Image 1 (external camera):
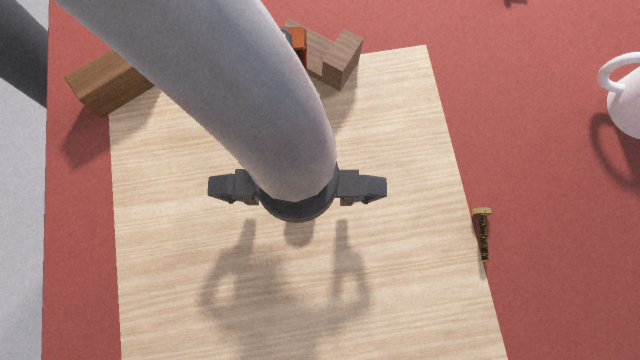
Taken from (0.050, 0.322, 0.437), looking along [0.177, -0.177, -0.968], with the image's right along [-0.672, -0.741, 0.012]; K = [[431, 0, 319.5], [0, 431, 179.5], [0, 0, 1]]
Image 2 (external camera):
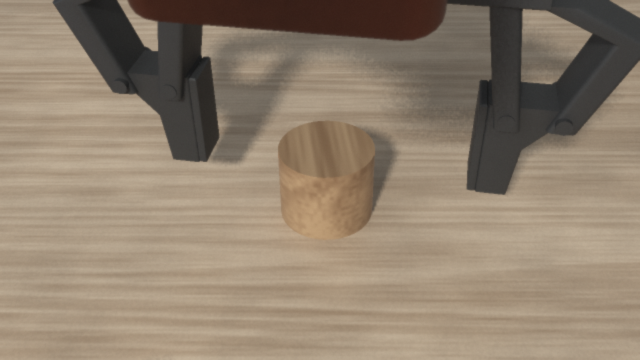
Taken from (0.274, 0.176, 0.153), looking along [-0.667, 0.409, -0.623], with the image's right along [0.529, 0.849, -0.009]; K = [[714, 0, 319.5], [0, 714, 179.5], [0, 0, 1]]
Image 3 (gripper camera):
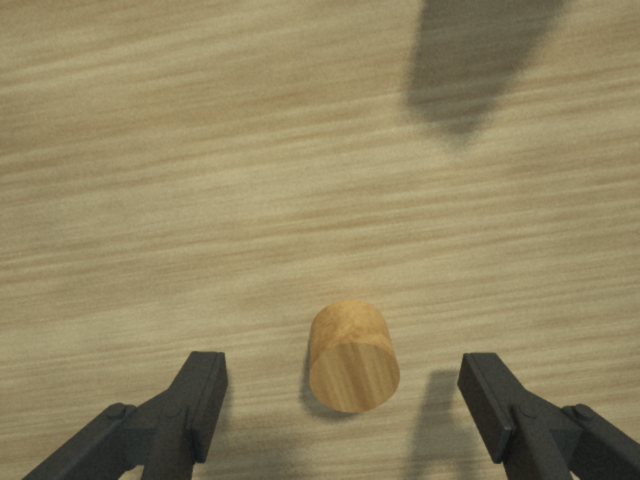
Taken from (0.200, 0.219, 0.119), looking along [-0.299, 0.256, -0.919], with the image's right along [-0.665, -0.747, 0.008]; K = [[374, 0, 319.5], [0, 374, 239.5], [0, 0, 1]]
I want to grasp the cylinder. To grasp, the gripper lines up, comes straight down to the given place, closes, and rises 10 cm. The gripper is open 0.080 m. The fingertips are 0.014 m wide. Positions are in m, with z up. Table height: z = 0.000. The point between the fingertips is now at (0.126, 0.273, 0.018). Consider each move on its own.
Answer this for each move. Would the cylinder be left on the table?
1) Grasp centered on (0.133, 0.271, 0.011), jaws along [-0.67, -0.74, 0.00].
No.
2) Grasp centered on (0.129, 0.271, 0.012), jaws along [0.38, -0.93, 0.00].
No.
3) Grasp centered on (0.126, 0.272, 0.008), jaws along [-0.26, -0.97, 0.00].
No.
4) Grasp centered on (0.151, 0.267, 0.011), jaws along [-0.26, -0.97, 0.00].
Yes.
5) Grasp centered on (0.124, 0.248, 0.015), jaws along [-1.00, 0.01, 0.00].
Yes.
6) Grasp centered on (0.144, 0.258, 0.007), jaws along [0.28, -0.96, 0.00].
Yes.
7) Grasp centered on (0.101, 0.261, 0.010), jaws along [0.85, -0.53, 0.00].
Yes.
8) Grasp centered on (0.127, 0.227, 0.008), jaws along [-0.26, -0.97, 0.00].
Yes.
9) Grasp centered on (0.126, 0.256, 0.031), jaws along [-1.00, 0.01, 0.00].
Yes.
